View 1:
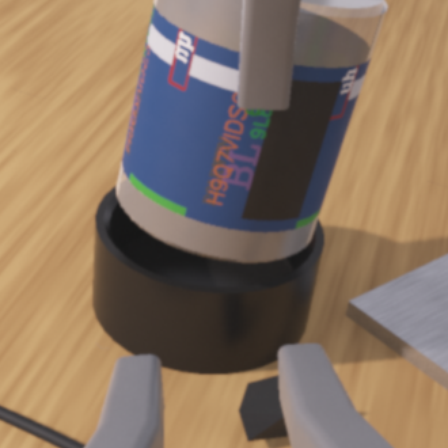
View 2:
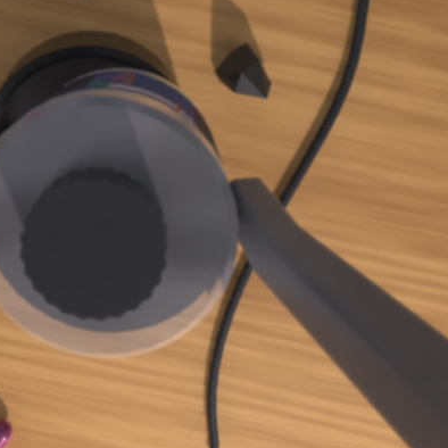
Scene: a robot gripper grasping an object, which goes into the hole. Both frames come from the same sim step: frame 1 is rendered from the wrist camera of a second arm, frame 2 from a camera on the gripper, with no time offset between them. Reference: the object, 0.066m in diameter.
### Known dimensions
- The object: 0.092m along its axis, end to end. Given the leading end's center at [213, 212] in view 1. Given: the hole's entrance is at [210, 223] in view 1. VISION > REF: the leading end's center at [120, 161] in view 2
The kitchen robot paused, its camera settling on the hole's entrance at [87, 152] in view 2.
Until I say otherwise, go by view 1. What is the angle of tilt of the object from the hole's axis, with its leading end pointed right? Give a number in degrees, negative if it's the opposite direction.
-7

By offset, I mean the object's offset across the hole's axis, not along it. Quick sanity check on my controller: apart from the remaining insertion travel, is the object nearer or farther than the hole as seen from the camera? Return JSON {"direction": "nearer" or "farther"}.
{"direction": "nearer"}

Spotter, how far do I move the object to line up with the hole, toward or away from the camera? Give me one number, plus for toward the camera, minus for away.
-11.5 mm

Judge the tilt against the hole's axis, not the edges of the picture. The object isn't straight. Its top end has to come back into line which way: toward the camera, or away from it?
toward

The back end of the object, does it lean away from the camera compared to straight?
Yes
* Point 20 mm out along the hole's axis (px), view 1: [216, 173]
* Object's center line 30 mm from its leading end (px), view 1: [235, 128]
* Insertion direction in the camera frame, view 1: [-0.07, 0.81, 0.58]
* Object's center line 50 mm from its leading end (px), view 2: [108, 200]
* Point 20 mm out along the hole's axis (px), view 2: [86, 171]
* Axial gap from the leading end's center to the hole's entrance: 12.0 mm
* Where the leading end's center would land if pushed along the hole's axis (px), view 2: [119, 150]
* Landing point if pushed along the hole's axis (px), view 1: [209, 241]

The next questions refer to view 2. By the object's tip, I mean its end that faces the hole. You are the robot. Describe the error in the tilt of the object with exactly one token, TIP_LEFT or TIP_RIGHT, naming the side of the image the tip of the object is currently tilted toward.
TIP_RIGHT

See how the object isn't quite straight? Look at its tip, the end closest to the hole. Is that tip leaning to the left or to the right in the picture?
Right
